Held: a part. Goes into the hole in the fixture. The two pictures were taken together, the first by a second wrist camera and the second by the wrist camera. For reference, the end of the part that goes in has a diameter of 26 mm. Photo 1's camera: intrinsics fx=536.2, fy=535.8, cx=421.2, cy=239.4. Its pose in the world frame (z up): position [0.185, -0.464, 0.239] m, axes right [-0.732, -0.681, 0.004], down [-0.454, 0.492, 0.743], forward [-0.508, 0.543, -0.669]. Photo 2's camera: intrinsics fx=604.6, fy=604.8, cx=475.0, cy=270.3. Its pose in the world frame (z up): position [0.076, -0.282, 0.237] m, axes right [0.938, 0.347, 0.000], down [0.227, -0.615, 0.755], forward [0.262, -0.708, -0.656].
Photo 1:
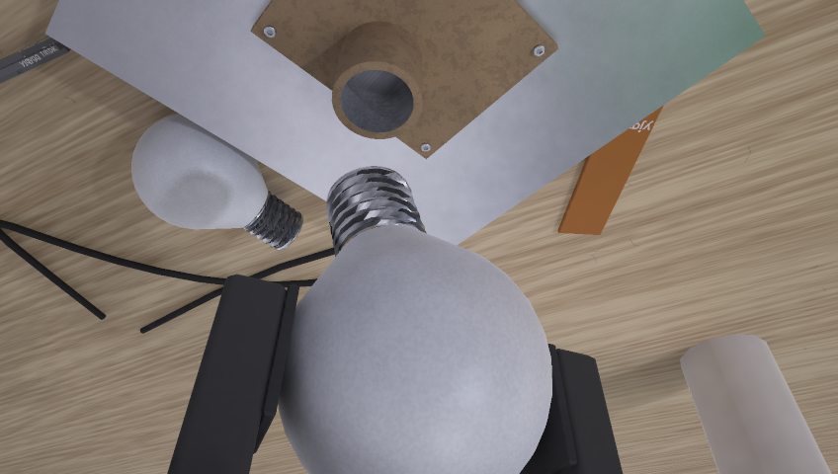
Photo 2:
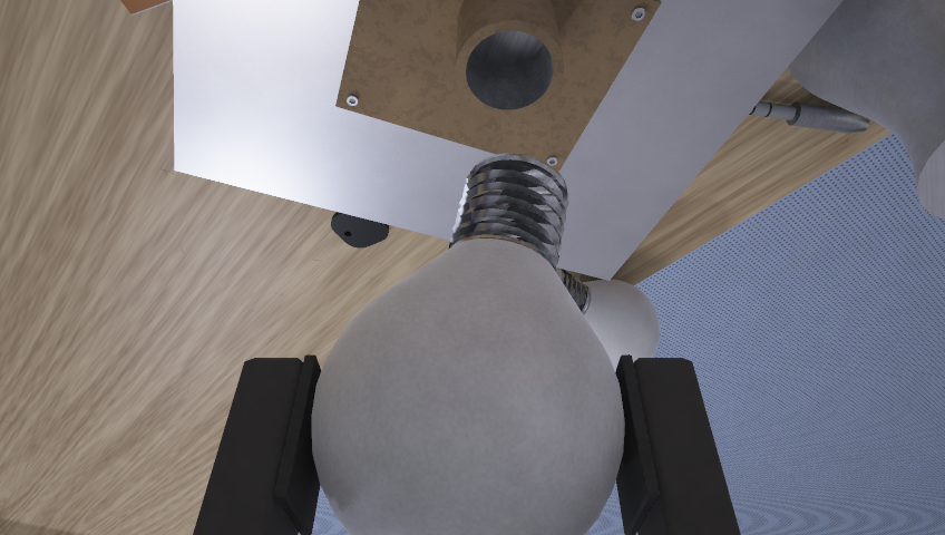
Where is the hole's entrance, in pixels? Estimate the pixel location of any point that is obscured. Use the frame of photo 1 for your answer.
(377, 102)
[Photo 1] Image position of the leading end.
(368, 198)
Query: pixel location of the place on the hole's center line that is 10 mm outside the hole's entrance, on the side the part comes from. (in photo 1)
(375, 119)
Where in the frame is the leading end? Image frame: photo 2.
(517, 187)
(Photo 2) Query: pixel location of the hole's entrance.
(509, 72)
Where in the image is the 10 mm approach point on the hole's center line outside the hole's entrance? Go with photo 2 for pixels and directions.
(510, 91)
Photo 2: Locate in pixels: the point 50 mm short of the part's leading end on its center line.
(478, 370)
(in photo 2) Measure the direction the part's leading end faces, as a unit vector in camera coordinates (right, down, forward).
[0.20, -0.82, 0.54]
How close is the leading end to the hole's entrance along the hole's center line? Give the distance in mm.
51.3 mm
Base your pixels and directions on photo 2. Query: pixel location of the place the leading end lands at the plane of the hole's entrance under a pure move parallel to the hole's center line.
(510, 75)
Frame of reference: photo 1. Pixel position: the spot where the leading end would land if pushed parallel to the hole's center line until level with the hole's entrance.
(377, 100)
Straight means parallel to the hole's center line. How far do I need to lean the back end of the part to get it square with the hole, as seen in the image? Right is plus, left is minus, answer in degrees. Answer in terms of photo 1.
-13°
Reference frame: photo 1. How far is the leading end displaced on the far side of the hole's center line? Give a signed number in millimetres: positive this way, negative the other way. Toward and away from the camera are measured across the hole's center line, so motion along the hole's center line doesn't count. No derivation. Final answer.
-1.0
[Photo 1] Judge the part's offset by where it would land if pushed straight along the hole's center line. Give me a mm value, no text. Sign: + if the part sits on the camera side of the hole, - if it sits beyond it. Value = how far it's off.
1.0
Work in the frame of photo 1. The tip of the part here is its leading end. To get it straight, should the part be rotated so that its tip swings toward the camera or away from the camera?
Toward the camera
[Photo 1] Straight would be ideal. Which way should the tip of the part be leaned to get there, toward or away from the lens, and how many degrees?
Toward the lens, 5°
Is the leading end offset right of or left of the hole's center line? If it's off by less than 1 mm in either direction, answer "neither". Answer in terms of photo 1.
neither
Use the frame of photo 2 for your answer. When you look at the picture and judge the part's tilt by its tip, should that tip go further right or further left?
The tip should go further left.
